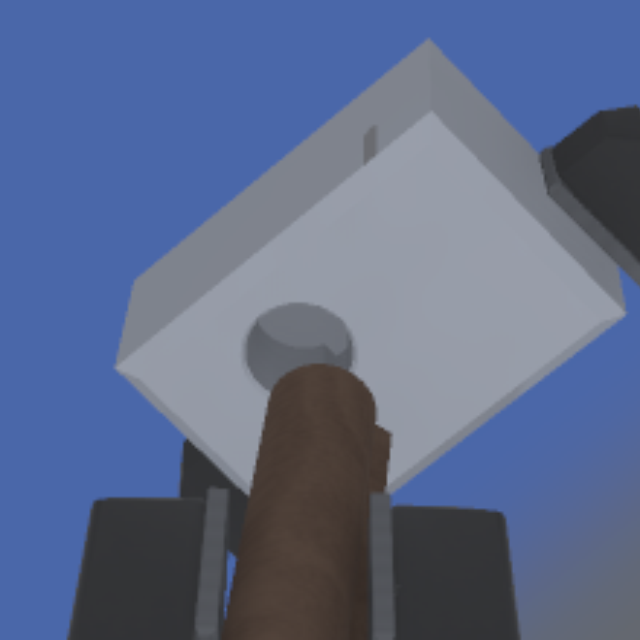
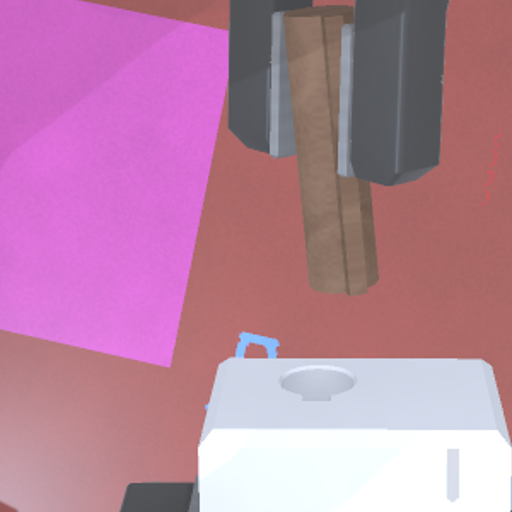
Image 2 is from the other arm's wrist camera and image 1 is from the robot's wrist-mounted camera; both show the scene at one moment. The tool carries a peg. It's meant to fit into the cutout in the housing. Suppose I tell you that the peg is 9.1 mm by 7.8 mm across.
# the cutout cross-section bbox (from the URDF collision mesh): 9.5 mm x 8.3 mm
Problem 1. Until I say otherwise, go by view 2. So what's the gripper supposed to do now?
Tilt the peg's tail end 5° to the right, pivoting on its tip. Twist it 19° clockwise, as seen from its tail end. Move the peg 3 mm to the left. Then push it straight in.
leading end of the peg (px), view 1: (322, 410)
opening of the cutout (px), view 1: (299, 354)
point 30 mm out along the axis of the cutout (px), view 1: (281, 584)
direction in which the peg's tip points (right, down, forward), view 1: [0.10, -0.39, 0.92]
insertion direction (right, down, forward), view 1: [0.04, -0.33, 0.94]
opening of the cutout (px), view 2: (318, 380)
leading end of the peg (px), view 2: (343, 281)
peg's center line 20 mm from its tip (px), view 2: (327, 107)
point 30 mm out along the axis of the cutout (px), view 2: (316, 122)
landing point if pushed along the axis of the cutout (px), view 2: (344, 379)
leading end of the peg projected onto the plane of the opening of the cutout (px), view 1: (326, 330)
